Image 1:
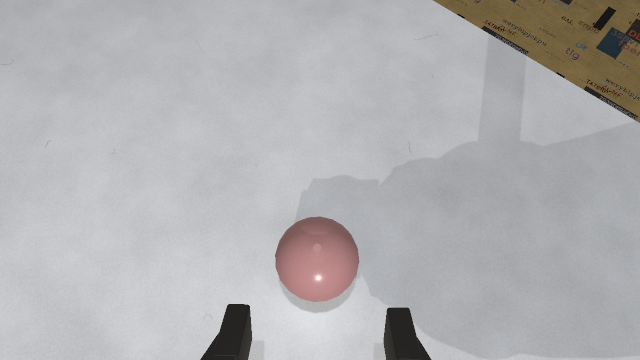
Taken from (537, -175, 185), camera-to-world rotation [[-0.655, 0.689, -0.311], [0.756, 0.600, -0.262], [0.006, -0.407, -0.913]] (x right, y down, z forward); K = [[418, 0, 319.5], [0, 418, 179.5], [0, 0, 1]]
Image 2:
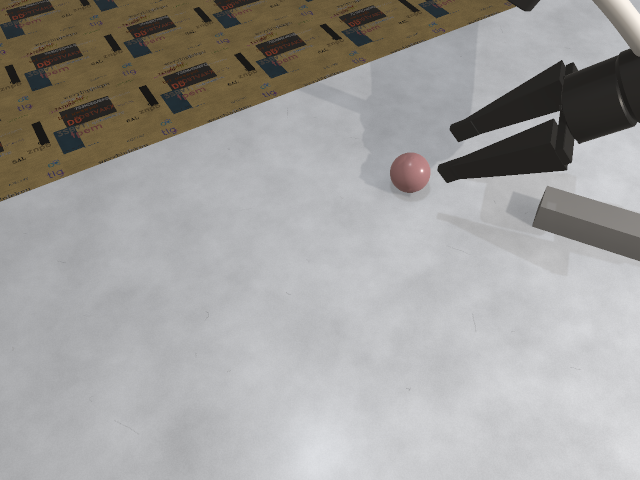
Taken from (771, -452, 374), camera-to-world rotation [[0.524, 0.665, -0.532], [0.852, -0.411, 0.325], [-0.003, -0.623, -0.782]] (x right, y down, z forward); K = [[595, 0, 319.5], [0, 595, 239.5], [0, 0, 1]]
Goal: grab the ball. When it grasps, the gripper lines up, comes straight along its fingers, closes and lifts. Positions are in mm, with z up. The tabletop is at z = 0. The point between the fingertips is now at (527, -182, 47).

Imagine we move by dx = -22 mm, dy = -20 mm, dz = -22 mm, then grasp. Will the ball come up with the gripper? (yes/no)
yes

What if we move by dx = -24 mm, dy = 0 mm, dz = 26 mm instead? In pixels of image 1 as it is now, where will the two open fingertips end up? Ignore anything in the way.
(299, 243) and (451, 246)

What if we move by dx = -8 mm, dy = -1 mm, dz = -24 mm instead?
(274, 310) and (386, 312)

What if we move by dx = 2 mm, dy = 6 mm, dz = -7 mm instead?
(265, 341) and (394, 344)
